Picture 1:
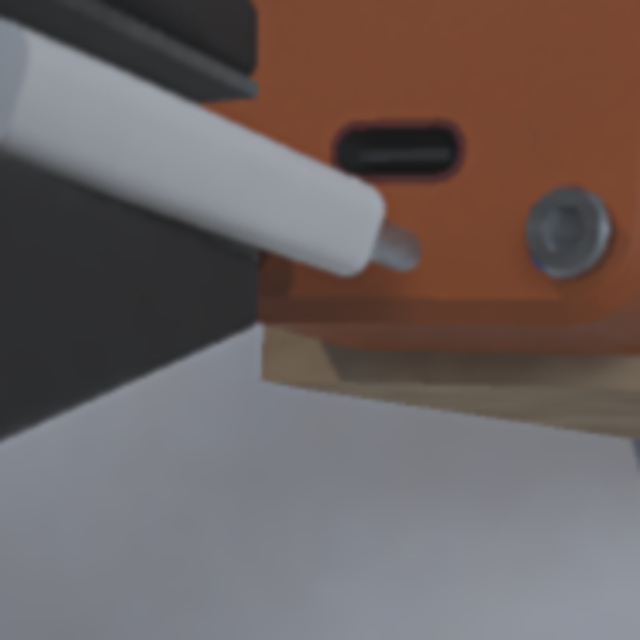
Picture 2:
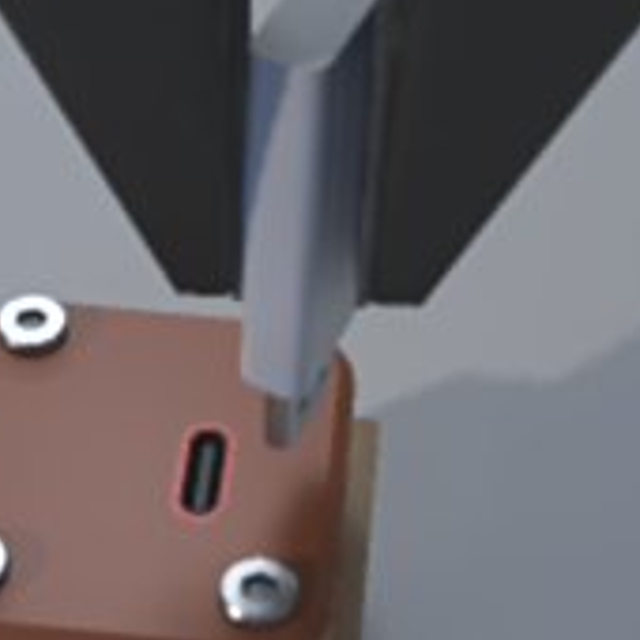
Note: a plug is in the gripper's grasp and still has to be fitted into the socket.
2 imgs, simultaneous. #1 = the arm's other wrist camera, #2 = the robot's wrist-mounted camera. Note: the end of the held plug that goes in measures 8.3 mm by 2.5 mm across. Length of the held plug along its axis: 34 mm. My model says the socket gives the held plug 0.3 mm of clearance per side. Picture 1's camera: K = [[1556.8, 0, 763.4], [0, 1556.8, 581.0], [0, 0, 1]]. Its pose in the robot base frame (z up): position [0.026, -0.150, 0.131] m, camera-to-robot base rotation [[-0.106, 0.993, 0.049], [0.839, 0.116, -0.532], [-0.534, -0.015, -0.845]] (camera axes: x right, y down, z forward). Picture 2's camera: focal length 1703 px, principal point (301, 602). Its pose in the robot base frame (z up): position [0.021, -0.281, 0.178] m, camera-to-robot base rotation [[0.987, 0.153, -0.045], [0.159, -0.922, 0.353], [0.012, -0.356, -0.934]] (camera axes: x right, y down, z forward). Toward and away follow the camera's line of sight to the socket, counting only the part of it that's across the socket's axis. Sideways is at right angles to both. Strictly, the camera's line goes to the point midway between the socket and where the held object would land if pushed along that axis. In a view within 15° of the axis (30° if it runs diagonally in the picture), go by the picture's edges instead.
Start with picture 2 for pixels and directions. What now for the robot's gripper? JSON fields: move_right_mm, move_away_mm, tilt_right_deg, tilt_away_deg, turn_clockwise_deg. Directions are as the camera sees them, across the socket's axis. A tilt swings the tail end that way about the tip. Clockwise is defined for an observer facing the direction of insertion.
{"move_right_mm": -6.9, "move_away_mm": -0.9, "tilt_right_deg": 0, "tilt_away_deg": -1, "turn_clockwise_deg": -18}
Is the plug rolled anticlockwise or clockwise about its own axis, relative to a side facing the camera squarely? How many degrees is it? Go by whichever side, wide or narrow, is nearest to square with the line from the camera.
21° clockwise
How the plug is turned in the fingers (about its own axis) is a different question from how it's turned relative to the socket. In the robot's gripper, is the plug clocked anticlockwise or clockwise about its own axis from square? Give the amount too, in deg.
21° clockwise
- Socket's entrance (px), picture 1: (397, 151)
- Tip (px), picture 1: (365, 236)
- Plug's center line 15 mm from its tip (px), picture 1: (214, 175)
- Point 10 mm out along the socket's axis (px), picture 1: (309, 106)
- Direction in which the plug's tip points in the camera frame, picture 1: [0.28, 0.00, 0.96]
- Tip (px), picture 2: (295, 413)
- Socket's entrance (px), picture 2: (204, 471)
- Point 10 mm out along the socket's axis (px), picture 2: (202, 381)
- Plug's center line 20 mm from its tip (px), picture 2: (307, 204)
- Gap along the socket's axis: 5.8 mm
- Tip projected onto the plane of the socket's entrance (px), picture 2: (292, 464)
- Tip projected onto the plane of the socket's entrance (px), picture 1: (413, 255)
